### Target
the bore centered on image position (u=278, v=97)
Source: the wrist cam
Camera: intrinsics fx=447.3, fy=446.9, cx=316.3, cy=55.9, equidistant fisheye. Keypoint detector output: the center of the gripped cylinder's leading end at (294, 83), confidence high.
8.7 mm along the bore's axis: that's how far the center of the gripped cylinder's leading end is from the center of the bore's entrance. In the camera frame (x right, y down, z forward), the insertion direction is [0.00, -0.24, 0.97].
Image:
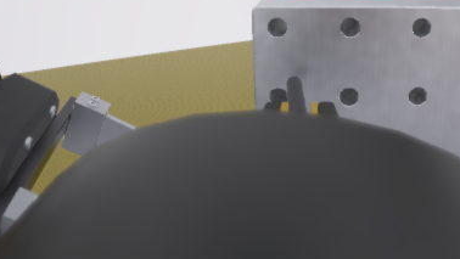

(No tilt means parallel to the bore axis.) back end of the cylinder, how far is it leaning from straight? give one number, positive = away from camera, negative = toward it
-5°
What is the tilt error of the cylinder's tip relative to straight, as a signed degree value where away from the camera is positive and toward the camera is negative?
+5°
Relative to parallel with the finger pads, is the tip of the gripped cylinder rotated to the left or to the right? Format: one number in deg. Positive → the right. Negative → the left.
-4
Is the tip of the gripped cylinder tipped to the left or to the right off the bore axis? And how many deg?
Left, 3°
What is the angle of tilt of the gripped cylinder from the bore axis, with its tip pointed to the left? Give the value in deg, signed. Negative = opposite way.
+3
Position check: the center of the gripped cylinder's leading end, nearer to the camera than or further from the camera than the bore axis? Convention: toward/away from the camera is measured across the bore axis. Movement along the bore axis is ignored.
Nearer
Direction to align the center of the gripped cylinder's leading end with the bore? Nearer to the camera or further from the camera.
Further
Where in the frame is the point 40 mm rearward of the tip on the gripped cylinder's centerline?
(296, 107)
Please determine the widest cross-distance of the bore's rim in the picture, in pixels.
19 px
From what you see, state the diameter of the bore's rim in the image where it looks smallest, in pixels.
18 px
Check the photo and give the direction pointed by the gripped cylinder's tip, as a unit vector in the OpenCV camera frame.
[-0.07, -0.16, 0.98]
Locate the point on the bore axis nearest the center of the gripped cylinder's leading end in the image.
(277, 103)
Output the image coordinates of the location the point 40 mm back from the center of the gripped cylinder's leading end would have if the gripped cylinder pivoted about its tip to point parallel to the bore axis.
(289, 116)
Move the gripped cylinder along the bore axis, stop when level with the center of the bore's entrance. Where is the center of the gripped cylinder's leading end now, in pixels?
(294, 77)
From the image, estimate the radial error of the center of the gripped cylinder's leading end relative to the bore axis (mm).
12.2 mm
